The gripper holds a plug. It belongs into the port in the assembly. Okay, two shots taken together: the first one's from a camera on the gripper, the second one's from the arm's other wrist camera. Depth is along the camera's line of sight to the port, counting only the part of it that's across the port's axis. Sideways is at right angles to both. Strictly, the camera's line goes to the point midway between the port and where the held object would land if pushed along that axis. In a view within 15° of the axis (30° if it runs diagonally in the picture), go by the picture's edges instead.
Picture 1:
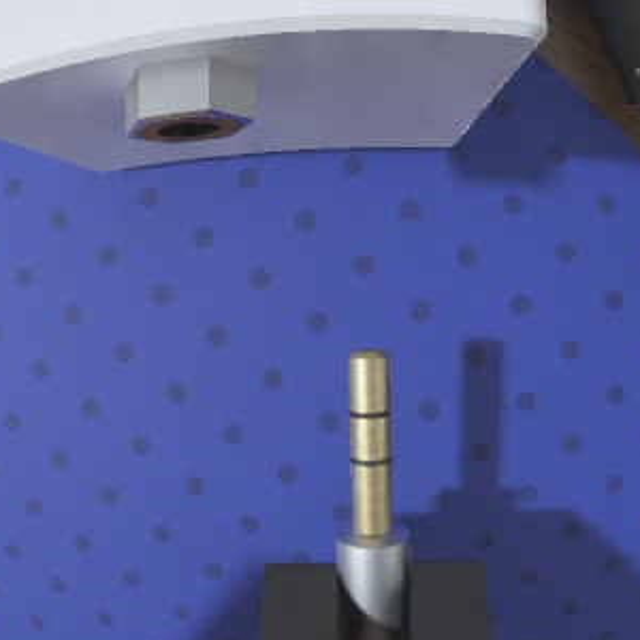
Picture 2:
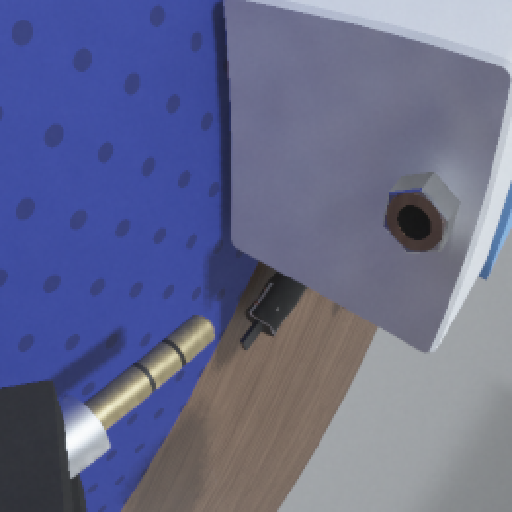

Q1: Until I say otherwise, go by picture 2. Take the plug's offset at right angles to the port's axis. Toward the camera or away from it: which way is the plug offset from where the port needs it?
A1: Away
